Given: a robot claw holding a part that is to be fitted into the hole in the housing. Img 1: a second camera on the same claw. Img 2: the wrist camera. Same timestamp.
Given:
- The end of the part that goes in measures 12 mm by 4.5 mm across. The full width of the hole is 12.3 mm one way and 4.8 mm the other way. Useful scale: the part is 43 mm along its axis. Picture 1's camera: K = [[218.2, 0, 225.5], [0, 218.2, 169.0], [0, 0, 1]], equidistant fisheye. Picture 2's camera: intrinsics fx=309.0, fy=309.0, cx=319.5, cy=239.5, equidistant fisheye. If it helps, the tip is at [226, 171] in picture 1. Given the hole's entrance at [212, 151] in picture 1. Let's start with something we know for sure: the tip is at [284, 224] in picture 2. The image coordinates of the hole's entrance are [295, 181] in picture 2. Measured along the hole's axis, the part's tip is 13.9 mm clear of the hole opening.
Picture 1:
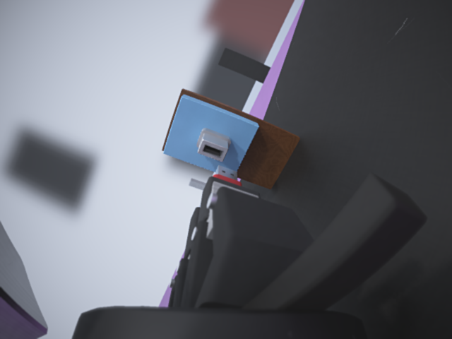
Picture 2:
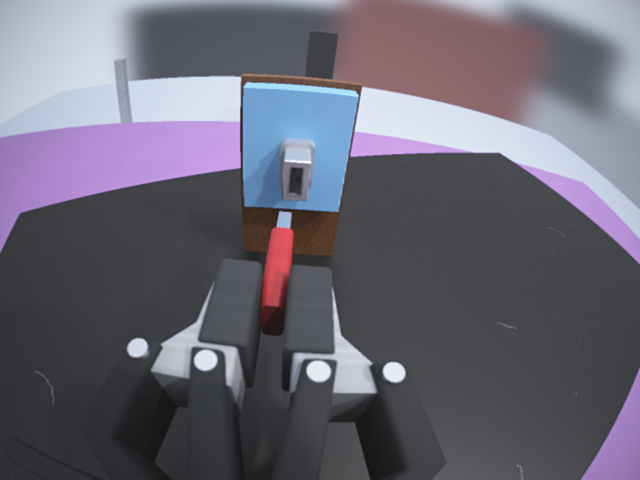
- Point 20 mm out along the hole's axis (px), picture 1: [211, 165]
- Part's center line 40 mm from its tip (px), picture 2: [273, 312]
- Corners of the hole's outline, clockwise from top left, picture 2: [290, 167], [303, 168], [300, 195], [288, 195]
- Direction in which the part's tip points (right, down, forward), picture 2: [0.00, -0.64, 0.77]
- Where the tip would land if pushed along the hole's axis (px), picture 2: [286, 204]
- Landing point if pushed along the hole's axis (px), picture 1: [226, 160]
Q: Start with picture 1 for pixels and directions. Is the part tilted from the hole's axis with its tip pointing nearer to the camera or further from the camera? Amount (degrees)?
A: Nearer, 2 deg
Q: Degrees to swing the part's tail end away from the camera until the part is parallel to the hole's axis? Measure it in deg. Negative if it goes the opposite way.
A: -2
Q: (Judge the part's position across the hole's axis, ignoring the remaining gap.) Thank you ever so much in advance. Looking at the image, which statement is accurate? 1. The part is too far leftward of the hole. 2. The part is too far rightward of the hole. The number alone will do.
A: 2
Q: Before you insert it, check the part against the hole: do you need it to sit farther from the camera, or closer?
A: Closer
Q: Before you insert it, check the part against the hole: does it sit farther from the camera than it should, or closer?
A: Farther
